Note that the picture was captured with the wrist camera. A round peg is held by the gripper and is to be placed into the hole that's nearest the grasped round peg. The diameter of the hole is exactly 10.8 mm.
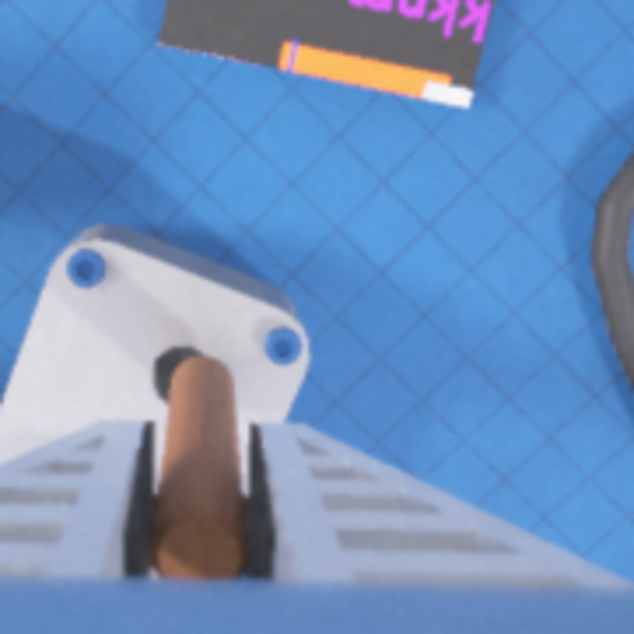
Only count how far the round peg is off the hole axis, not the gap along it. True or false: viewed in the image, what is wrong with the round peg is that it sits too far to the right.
True

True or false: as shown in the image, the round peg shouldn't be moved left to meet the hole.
False
